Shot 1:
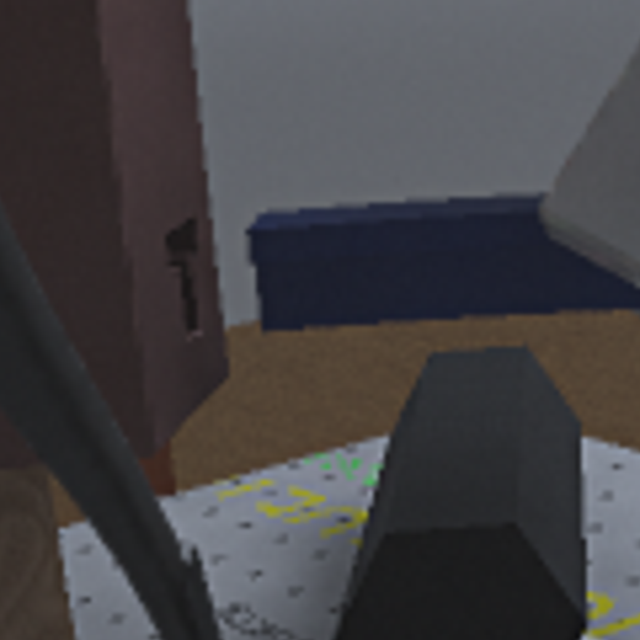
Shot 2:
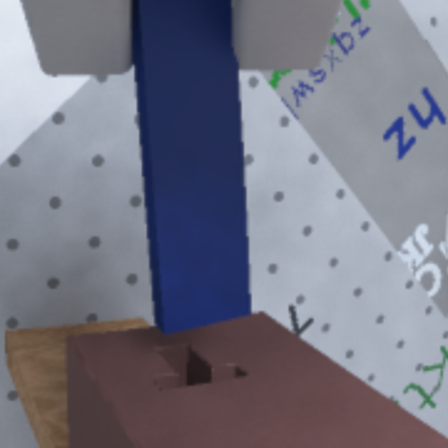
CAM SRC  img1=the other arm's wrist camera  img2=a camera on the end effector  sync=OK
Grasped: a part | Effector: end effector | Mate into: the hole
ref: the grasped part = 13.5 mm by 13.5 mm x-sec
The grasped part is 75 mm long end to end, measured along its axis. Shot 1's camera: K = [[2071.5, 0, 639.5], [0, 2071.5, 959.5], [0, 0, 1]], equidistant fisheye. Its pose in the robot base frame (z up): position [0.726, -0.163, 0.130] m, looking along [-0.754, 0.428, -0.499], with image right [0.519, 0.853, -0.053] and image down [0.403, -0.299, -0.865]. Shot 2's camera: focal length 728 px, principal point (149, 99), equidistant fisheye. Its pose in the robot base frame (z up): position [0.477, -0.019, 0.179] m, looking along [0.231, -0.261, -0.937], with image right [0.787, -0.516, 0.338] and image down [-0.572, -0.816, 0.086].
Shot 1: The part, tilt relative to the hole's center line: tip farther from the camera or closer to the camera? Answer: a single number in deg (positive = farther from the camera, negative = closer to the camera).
-5
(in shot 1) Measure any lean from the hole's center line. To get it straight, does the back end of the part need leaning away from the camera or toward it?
Toward the camera
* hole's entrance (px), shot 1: (187, 280)
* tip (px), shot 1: (258, 274)
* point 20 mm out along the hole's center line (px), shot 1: (346, 267)
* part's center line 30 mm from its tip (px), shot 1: (504, 257)
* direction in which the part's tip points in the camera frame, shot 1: [-1.00, 0.05, -0.02]
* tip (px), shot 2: (190, 309)
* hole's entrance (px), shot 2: (188, 363)
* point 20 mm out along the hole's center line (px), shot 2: (192, 239)
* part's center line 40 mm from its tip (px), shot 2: (171, 39)
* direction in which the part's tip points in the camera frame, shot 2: [0.08, 0.99, 0.10]
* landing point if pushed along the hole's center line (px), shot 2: (188, 363)
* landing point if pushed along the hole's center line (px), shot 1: (187, 281)
